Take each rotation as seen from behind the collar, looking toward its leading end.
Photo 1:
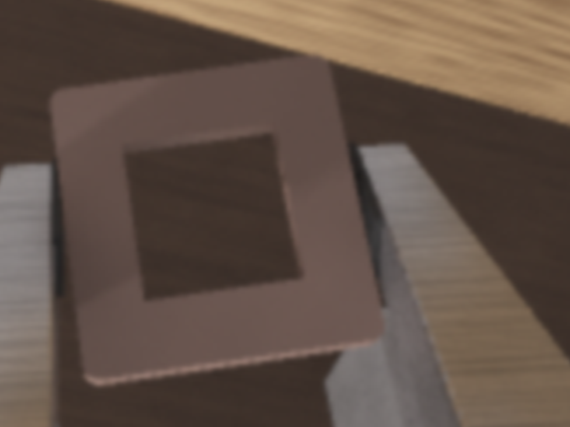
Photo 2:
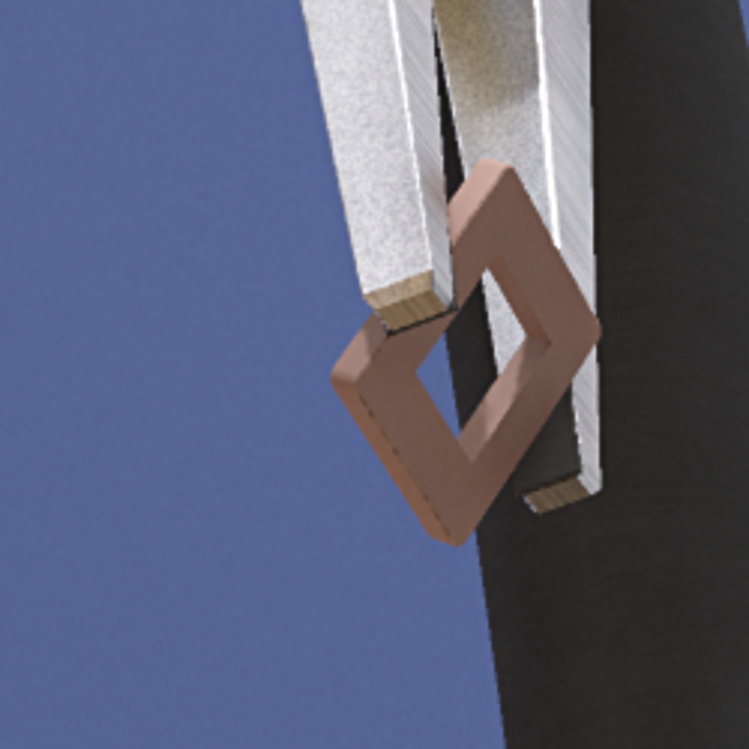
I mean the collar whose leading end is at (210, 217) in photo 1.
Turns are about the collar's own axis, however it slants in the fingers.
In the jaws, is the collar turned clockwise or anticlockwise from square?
anticlockwise
